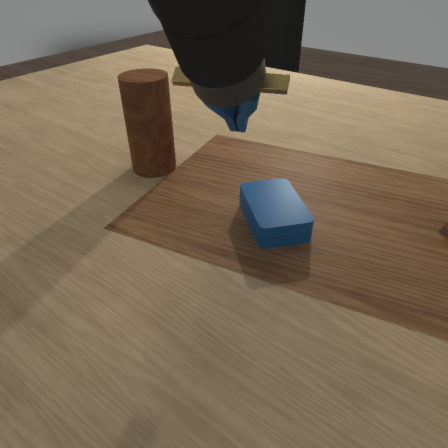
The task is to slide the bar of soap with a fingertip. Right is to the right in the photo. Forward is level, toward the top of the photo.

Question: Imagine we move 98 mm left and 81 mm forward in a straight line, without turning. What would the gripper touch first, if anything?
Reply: The wooden cylinder
